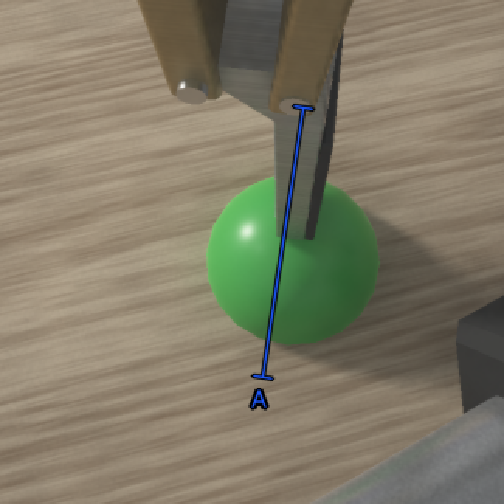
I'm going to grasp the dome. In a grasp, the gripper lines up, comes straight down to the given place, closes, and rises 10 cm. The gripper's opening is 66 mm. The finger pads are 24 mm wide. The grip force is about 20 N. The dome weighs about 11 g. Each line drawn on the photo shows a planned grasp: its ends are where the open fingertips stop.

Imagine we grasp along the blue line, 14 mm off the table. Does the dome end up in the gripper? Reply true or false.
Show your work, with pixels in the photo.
Open fingertips: [262, 377] and [303, 107]
Way in: clear.
The fingers overlap it by 6 mm from their tips.
They meet a corner or a slope.
That's too steep for friction to hold.
Answer: false
